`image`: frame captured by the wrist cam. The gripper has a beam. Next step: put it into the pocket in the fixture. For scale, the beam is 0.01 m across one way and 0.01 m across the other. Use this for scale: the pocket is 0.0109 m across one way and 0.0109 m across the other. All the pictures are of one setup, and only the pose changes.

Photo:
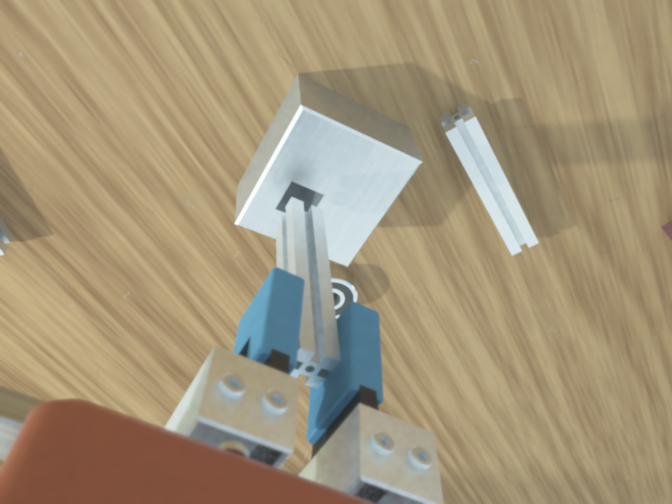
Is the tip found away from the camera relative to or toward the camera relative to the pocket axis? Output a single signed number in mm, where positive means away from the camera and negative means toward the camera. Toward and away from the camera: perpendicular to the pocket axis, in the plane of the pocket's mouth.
-1.5

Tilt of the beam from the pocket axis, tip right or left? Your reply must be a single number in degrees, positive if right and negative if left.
0
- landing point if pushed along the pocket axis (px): [298, 198]
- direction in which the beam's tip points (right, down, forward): [-0.09, -0.62, 0.78]

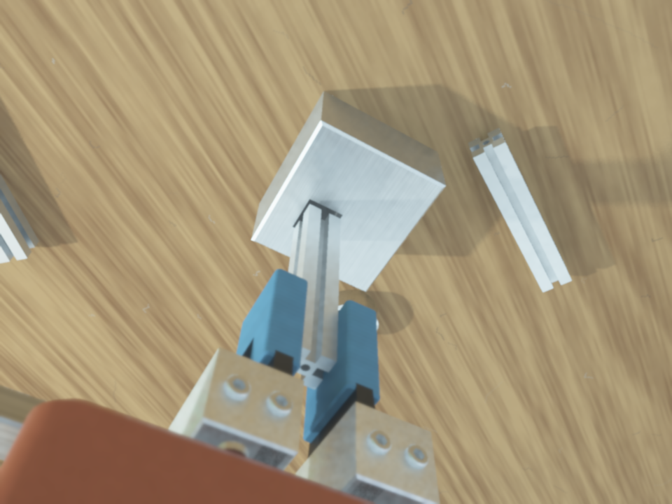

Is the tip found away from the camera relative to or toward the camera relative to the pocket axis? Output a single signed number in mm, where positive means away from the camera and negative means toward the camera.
0.0

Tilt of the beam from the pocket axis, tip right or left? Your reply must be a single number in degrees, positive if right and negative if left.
0
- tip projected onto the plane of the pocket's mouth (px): [317, 220]
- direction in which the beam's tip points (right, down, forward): [0.02, -0.57, 0.82]

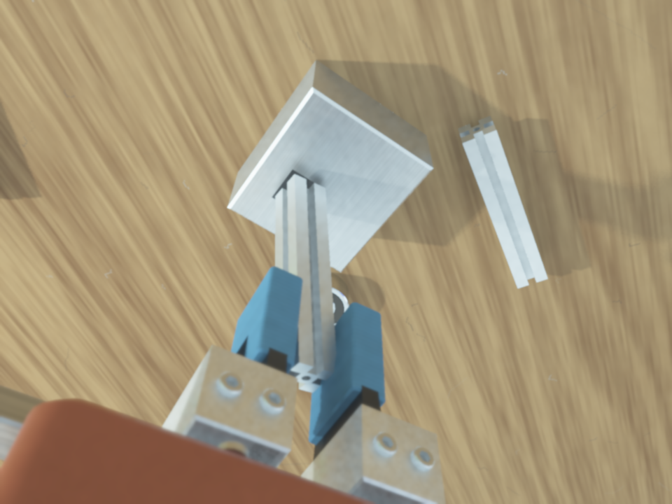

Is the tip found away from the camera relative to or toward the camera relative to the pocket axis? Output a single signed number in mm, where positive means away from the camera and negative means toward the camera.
-1.7

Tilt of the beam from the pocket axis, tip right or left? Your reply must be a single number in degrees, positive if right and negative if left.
-7
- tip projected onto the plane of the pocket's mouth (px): [300, 188]
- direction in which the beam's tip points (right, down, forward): [-0.06, -0.77, 0.64]

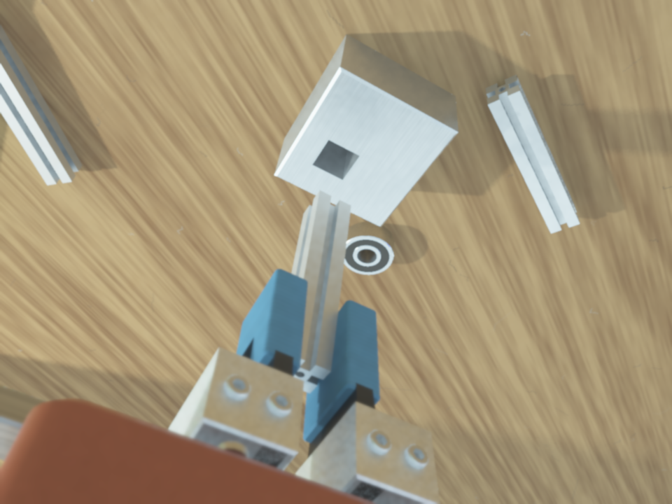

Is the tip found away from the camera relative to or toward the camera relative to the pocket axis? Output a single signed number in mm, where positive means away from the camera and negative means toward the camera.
0.2

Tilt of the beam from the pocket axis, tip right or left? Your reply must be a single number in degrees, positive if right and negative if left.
0
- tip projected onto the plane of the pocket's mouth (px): [335, 160]
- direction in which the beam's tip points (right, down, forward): [0.09, -0.67, 0.73]

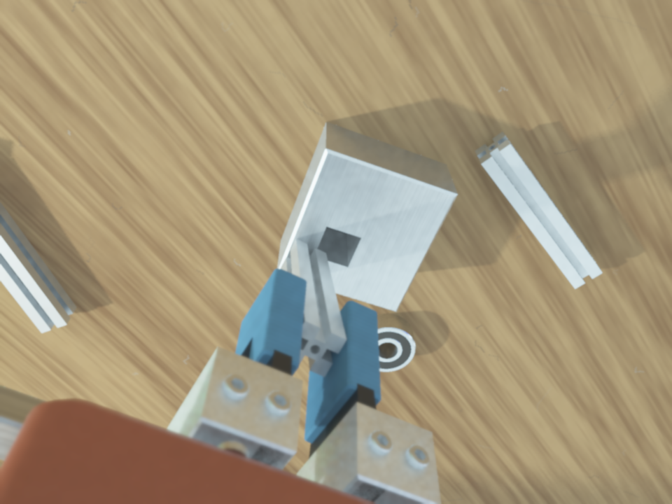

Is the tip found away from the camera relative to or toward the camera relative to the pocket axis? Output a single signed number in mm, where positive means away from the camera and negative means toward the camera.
3.9

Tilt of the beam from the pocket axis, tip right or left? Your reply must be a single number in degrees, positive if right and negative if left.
-4
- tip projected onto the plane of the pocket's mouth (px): [303, 257]
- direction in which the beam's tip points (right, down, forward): [-0.09, -0.32, 0.94]

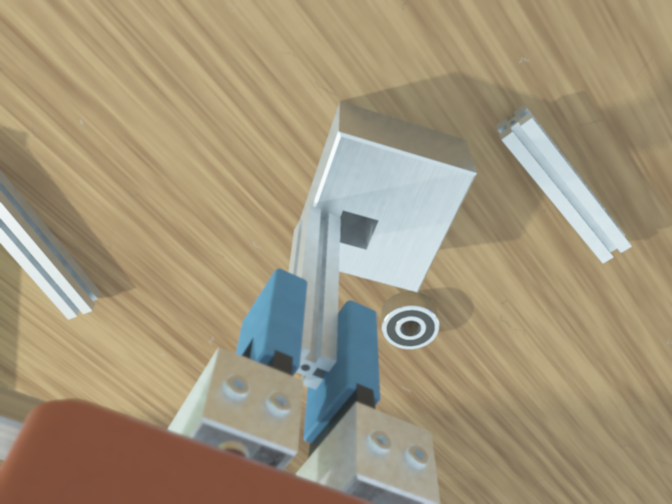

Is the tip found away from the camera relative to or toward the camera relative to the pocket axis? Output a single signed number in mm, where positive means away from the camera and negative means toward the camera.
-1.7

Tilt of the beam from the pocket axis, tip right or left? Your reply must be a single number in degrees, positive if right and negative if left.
0
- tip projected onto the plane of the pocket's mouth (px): [317, 224]
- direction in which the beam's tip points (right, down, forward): [0.02, -0.57, 0.82]
